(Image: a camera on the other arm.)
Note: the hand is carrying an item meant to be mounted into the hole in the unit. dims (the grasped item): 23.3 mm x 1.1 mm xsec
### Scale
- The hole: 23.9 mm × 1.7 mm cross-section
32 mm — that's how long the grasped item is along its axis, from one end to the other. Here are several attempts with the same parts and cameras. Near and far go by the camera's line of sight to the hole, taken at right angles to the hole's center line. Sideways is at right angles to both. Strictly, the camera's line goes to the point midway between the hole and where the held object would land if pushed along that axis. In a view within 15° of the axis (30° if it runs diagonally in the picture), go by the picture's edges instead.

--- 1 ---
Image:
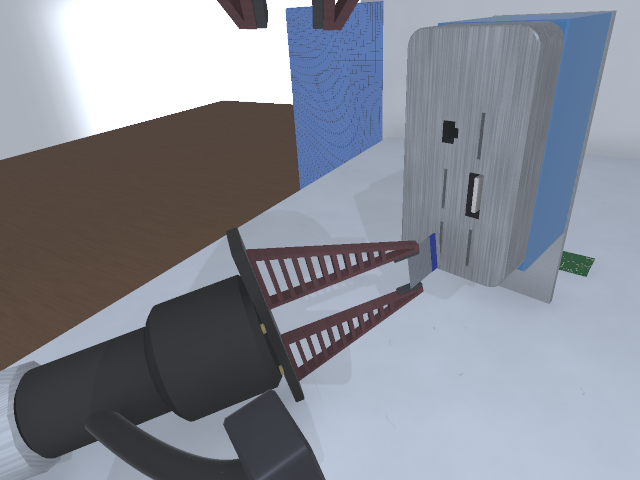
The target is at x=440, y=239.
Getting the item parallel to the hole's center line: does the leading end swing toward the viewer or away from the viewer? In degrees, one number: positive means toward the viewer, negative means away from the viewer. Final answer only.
-1.0
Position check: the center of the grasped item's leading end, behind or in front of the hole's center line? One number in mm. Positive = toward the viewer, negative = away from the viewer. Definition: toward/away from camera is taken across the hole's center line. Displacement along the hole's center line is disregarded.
-3
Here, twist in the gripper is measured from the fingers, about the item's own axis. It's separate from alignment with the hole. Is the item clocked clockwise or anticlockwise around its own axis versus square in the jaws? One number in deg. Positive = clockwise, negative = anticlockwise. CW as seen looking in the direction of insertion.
-7.3
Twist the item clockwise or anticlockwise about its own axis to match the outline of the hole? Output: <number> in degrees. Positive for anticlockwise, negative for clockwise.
-6.9
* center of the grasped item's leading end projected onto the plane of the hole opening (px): x=440, y=246
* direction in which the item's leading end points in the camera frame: [0.69, -0.40, 0.61]

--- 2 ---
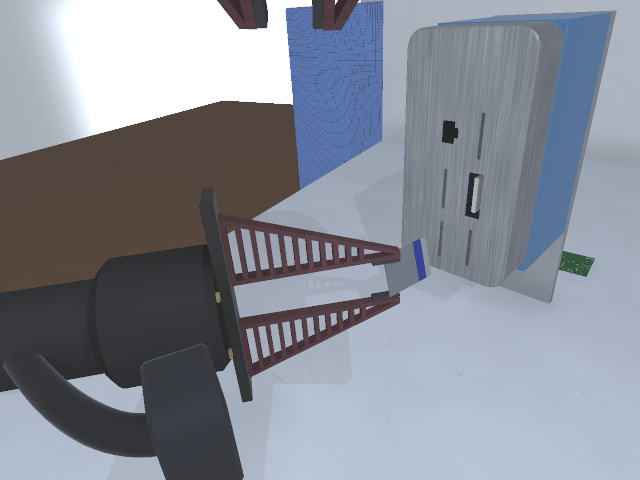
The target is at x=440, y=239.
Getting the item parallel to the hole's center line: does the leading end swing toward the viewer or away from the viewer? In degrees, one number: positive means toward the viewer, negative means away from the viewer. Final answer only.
-6.6
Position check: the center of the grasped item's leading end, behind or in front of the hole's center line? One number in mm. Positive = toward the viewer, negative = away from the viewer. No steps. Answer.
4
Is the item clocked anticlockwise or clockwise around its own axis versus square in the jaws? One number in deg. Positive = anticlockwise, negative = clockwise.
14.1
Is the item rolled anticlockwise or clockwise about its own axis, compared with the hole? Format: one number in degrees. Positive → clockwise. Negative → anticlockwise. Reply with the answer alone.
-14.0
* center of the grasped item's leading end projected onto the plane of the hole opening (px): x=448, y=241
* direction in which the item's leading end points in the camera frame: [0.80, -0.33, 0.51]

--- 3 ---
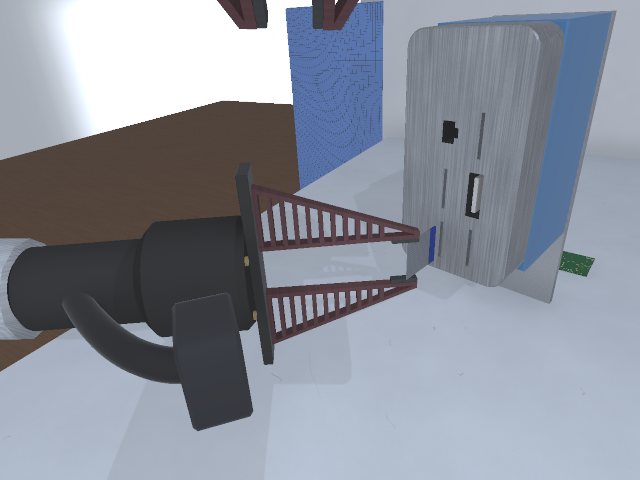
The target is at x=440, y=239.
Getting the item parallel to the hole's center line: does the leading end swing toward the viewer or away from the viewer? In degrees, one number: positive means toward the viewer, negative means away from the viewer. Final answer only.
0.0
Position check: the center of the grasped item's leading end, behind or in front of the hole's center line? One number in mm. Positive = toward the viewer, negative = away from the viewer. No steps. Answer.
0
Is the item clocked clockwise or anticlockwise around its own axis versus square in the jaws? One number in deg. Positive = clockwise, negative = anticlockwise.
0.0
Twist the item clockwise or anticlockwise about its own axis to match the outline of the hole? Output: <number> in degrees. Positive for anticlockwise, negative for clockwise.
0.0
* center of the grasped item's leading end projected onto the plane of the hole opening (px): x=439, y=239
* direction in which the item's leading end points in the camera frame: [0.70, -0.37, 0.62]

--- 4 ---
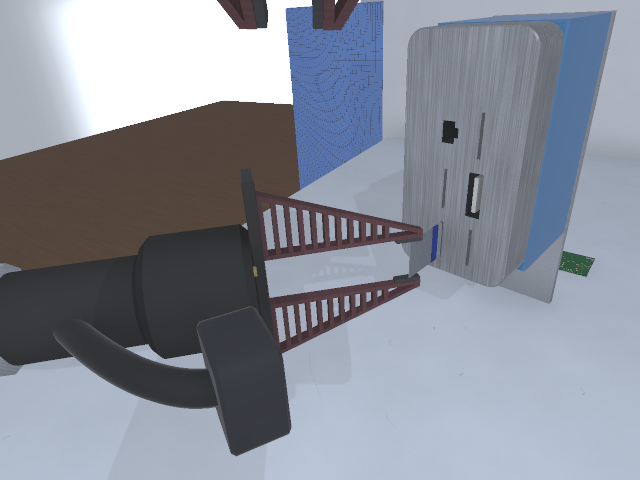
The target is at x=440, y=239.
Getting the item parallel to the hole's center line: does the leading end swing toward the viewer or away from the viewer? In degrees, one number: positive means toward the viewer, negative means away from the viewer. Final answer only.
0.0
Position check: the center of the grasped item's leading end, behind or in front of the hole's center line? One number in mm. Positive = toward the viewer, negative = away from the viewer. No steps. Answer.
0
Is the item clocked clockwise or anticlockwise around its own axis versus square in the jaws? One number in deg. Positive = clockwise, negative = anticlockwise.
0.0
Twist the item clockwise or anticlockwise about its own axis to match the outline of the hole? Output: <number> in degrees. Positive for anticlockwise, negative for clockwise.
0.0
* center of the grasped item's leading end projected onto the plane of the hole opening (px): x=440, y=239
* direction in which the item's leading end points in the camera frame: [0.70, -0.36, 0.62]

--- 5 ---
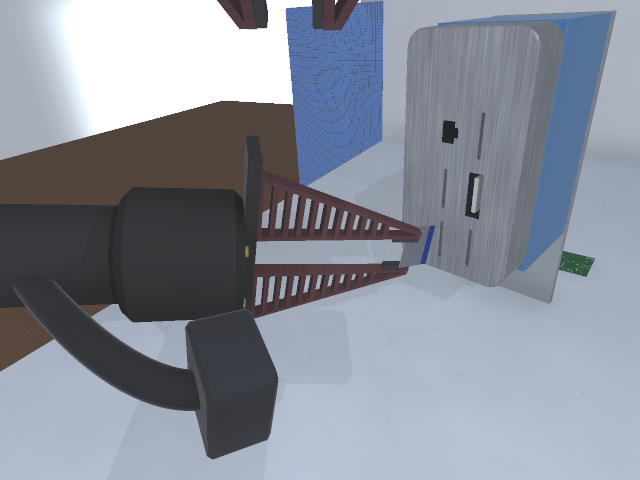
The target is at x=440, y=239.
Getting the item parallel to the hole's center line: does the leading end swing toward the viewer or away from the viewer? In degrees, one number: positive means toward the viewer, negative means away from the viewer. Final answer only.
14.7
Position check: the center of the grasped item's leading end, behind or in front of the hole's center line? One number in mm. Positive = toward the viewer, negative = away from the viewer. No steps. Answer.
0
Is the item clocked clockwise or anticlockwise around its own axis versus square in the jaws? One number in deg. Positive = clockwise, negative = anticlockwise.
-16.8
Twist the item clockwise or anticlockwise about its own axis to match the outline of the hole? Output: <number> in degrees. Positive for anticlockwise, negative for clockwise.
0.6
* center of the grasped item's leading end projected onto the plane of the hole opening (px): x=440, y=239
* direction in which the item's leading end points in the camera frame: [0.68, -0.05, 0.74]

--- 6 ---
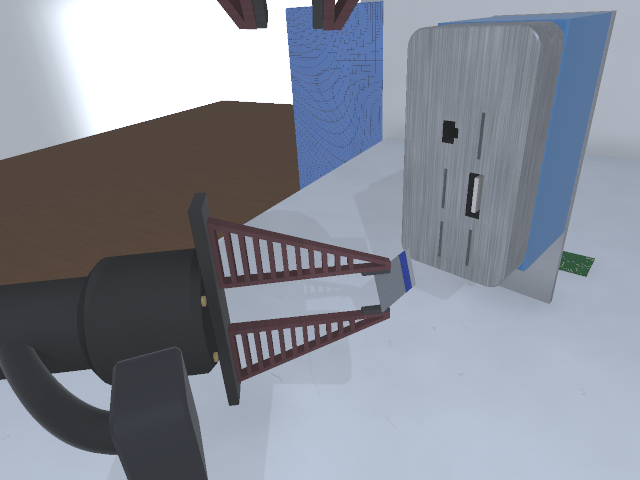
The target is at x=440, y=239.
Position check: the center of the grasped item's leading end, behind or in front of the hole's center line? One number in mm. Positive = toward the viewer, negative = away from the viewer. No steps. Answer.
-4
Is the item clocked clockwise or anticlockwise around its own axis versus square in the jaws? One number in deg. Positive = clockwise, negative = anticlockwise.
-11.9
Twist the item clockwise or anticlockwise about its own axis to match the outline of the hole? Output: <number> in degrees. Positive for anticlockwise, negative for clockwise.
-11.9
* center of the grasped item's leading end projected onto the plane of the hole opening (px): x=439, y=246
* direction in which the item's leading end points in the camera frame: [0.68, -0.41, 0.61]

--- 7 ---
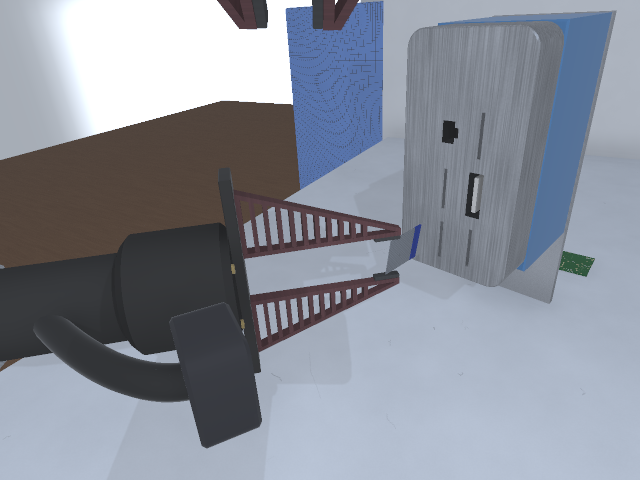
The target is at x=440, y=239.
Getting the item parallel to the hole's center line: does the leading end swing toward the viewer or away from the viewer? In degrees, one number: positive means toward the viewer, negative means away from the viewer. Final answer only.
-1.4
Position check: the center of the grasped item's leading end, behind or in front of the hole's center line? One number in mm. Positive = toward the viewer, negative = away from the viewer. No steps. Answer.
-7
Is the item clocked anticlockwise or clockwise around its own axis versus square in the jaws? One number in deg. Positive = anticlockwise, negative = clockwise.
-8.4
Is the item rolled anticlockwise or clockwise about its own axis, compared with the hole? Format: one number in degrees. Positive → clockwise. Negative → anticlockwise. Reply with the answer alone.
8.4
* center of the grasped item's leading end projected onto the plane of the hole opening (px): x=426, y=235
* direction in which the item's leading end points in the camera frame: [0.72, -0.35, 0.59]

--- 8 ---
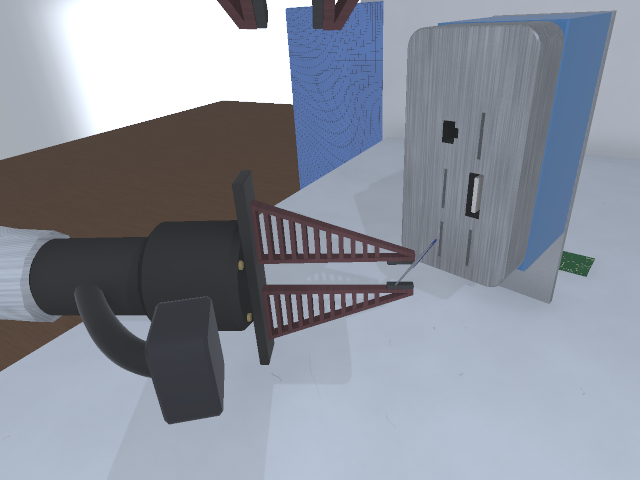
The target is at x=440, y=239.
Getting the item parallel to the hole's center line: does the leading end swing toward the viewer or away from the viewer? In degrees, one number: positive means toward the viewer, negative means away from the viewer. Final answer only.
6.1
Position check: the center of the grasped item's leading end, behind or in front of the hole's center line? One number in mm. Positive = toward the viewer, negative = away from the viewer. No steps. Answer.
-4
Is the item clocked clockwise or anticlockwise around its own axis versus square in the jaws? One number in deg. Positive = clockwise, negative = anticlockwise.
30.7
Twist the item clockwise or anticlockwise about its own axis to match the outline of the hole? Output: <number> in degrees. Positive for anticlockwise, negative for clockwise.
30.7
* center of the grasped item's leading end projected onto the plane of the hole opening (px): x=436, y=243
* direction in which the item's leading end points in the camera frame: [0.58, -0.40, 0.71]
